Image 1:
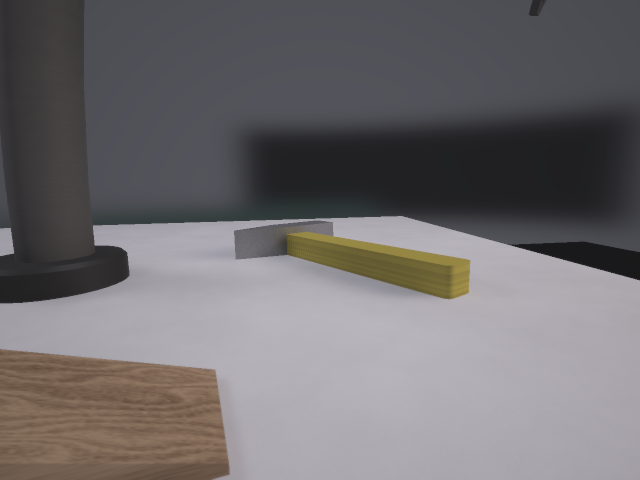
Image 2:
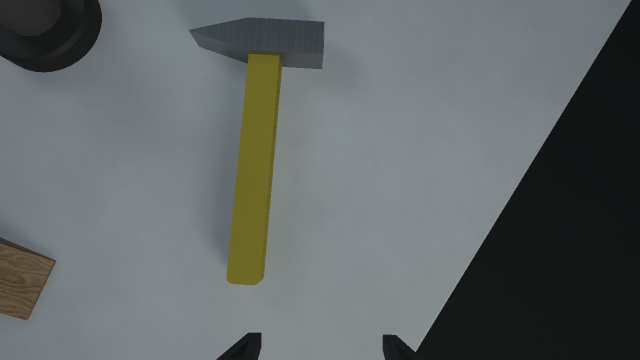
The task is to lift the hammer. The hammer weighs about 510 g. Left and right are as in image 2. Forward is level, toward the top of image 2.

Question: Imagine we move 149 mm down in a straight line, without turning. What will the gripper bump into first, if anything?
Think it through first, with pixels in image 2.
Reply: Path of the gripper's tip: [321, 340] to [322, 286]
Height above the table: 175 mm to 26 mm
Nothing is in the way.
Answer: Nothing
